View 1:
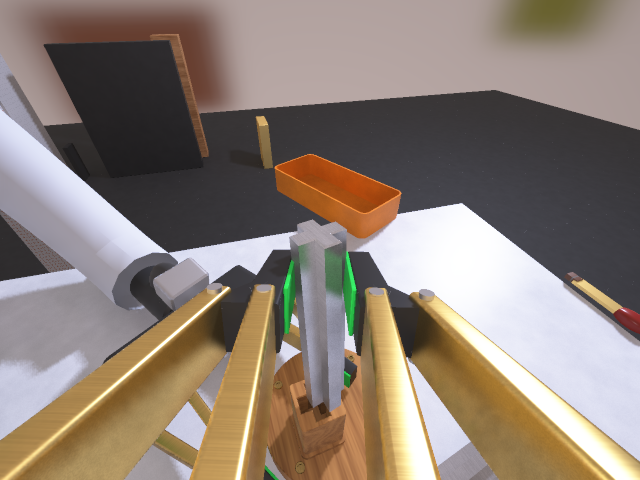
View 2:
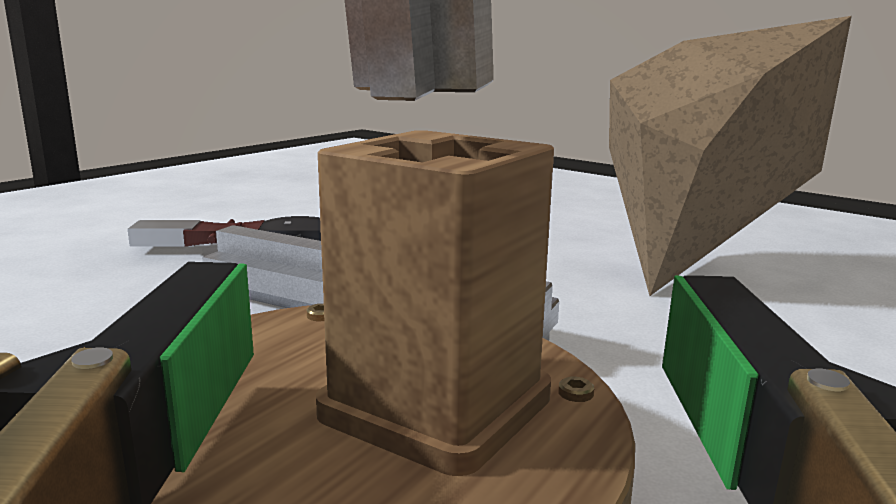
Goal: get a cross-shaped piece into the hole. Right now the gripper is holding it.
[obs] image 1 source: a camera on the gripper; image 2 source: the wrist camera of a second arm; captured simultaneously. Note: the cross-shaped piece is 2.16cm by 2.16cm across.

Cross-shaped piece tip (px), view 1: [325, 393]
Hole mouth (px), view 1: [316, 399]
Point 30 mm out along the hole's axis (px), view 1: [316, 376]
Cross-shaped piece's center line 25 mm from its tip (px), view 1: [324, 368]
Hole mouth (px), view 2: [439, 147]
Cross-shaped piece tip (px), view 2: [423, 87]
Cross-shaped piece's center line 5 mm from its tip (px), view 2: [421, 56]
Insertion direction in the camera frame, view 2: [-0.02, 0.95, 0.31]
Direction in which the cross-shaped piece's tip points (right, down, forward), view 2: [0.06, 0.92, 0.40]
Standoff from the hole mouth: 9.0 mm
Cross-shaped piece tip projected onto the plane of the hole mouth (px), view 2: [423, 142]
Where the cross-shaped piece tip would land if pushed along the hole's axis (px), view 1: [325, 399]

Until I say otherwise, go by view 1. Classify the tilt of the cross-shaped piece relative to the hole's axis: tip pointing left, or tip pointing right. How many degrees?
2.0 deg right

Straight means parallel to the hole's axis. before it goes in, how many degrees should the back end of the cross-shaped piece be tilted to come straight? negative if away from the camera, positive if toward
+6.6°

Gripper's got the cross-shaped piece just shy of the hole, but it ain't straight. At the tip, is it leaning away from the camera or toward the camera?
Toward

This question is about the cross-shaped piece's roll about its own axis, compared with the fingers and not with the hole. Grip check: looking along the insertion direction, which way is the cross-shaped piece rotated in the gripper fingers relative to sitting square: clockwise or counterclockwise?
Counterclockwise

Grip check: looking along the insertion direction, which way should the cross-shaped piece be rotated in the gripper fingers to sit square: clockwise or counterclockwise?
Clockwise

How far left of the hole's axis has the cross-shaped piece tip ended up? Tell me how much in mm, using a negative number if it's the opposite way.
-5.3

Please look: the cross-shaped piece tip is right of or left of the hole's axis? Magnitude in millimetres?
5.3 mm right

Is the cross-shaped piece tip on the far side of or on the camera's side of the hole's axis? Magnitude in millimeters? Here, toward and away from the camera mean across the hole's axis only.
0.4 mm to the camera's side

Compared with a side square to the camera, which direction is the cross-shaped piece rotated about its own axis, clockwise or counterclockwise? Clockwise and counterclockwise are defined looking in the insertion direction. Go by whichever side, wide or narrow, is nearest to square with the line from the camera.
Counterclockwise

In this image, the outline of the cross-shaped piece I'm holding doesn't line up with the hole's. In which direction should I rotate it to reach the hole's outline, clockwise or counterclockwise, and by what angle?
Clockwise, 10.1°.

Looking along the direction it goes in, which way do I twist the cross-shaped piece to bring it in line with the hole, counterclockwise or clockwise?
Twist it 10.1° clockwise.
